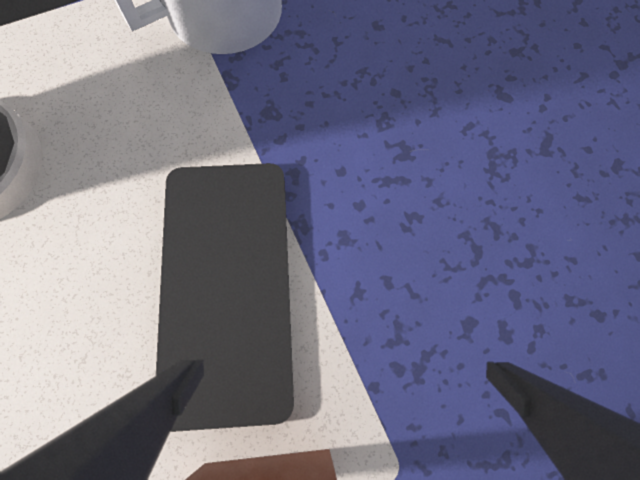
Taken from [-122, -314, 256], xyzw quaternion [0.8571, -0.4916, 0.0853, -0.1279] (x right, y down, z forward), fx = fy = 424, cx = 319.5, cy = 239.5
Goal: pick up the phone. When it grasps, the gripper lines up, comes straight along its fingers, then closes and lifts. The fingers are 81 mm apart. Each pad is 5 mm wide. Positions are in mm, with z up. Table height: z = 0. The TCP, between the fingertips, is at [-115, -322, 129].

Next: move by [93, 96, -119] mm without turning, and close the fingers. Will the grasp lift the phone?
No.

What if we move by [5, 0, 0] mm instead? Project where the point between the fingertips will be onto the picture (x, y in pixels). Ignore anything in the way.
[354, 352]

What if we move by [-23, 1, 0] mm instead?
[302, 441]

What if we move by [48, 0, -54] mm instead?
[389, 270]

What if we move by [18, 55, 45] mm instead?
[179, 154]

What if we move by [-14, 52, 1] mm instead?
[168, 316]

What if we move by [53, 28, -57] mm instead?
[339, 233]

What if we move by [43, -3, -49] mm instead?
[392, 282]

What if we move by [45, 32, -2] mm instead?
[325, 194]
